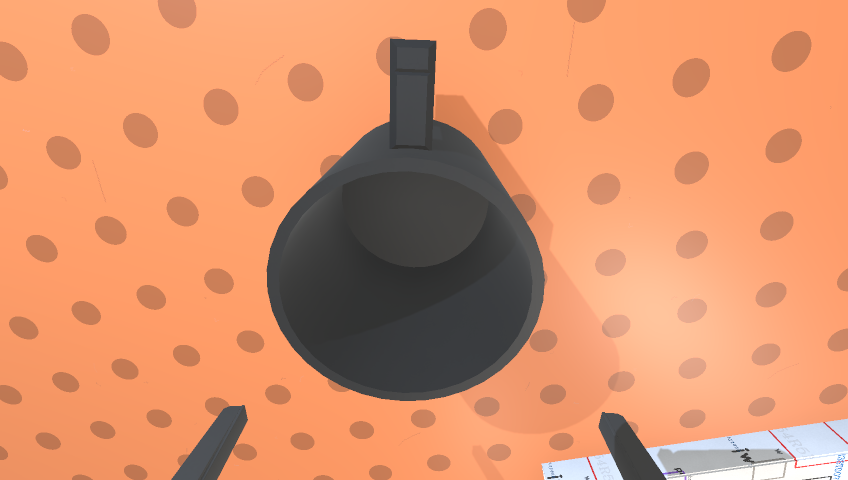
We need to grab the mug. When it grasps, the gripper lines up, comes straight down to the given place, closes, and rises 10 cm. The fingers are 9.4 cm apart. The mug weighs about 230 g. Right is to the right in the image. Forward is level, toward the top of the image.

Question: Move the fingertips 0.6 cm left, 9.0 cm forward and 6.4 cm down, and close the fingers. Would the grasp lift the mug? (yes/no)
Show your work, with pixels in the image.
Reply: Open fingertips: (262, 51) and (549, 55)
Their height above the table: 5.1 cm
Way in: clear.
The fingers overlap it by 3.2 cm from their tips.
Width at the pads: 1.1 cm
Once gripped, the pads press on it head-on.
Weight: about 230 g
Center of mass: (412, 214), 6.0 cm horizontally from the middle of where it's gripped
The pads can hold that.
Answer: yes
